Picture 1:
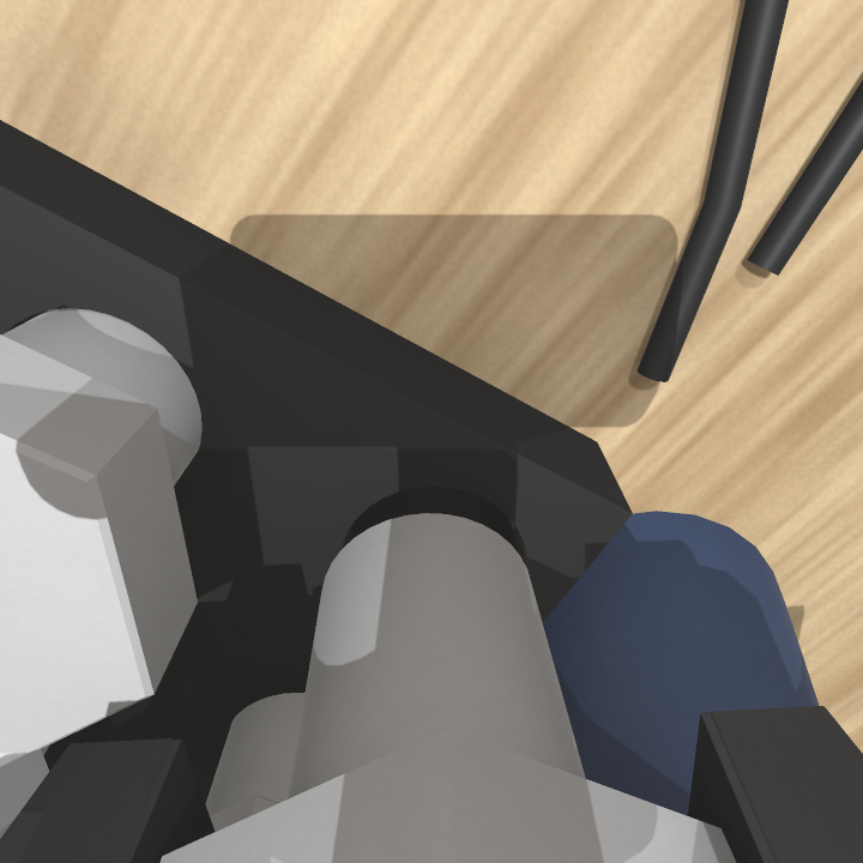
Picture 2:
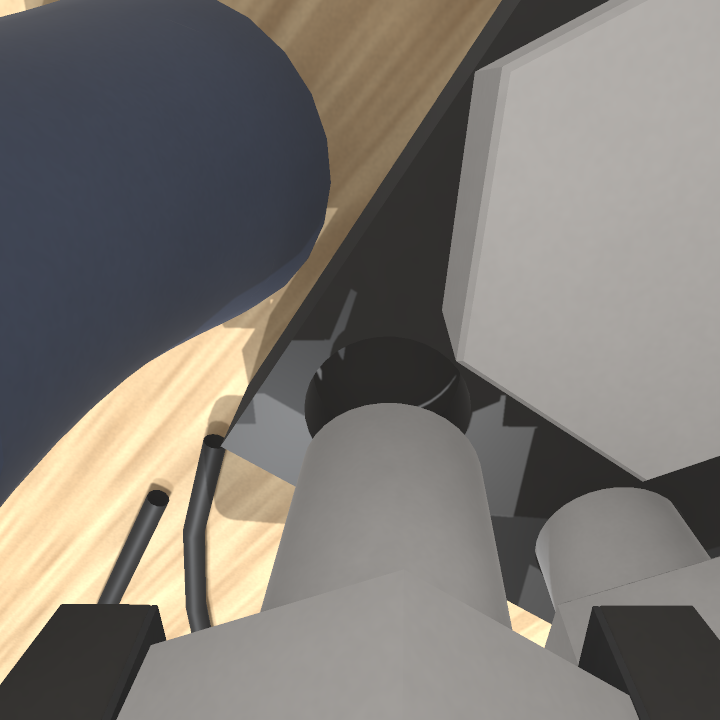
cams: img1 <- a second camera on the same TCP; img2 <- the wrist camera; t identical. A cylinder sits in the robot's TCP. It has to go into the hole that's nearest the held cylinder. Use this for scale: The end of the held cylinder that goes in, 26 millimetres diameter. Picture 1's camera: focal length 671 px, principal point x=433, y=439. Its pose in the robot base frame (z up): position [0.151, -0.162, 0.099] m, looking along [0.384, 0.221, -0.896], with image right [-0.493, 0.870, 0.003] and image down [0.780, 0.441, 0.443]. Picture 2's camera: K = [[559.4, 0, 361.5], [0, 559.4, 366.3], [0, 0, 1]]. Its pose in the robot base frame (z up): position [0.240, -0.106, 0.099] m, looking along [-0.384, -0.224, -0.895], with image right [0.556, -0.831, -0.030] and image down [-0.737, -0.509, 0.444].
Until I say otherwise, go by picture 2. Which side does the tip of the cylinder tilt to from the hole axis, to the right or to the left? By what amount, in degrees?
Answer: Right, 2 degrees
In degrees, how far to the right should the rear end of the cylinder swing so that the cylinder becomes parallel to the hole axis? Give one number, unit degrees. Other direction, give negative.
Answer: 2
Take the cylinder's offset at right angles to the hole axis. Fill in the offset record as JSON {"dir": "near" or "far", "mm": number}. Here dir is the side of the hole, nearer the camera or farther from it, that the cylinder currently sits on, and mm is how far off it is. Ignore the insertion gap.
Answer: {"dir": "far", "mm": 4}
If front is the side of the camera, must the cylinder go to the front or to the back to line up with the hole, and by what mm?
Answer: To the front, 4 mm.
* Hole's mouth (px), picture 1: x=433, y=567
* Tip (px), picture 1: x=427, y=602
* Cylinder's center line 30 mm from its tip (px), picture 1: x=440, y=839
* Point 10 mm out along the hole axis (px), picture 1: x=433, y=615
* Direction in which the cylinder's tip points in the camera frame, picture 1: [-0.05, -0.44, 0.90]
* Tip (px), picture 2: x=390, y=480
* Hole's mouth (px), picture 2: x=387, y=412
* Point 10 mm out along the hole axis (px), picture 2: x=387, y=448
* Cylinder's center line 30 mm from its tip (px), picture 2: x=382, y=674
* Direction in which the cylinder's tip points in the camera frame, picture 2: [0.07, -0.44, 0.89]
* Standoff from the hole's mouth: 12 mm
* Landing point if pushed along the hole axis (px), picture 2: x=389, y=434
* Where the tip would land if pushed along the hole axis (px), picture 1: x=427, y=544
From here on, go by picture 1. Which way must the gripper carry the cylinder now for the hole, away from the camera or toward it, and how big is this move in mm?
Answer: Away from the camera, 4 mm.
